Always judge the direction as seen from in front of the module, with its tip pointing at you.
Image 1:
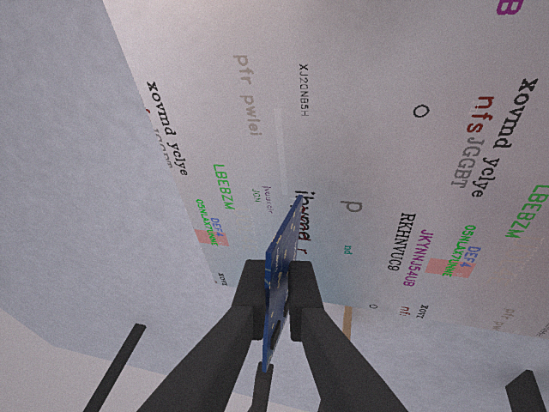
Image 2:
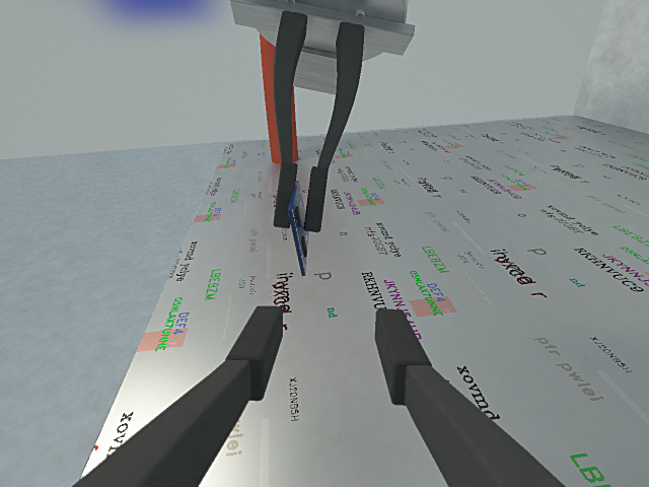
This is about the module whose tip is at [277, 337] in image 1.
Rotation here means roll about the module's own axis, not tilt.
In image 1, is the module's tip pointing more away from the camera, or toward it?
away

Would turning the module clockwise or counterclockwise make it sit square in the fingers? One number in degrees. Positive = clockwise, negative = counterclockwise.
19

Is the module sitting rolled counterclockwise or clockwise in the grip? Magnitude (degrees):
counterclockwise, 19°
